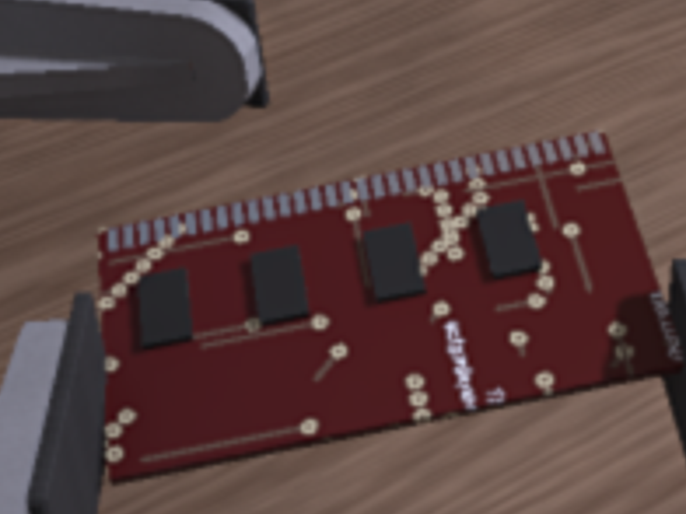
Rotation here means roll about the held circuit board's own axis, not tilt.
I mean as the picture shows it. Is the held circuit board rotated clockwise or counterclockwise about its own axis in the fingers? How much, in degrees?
Counterclockwise, 4.9 degrees
